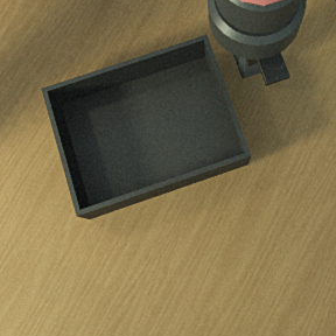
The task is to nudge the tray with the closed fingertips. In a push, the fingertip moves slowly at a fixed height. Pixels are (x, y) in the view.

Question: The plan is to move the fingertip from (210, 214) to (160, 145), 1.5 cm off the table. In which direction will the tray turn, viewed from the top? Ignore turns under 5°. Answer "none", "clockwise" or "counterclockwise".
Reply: none
